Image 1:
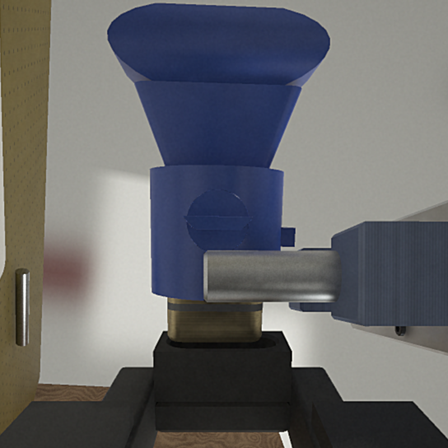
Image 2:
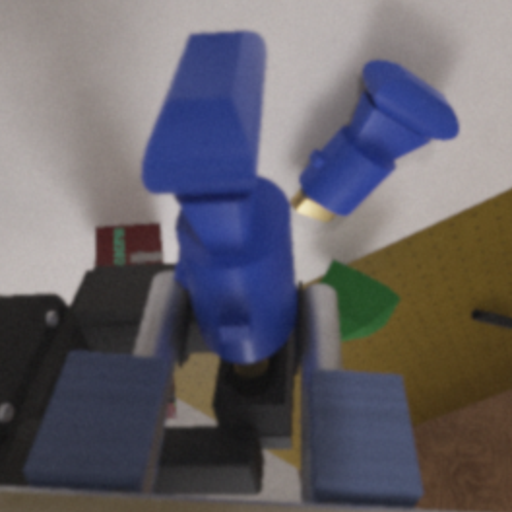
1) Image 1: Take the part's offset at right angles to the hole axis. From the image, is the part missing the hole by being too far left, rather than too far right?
Yes
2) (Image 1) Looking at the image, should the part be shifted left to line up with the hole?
No
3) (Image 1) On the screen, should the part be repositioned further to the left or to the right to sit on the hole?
It should be repositioned further to the right.
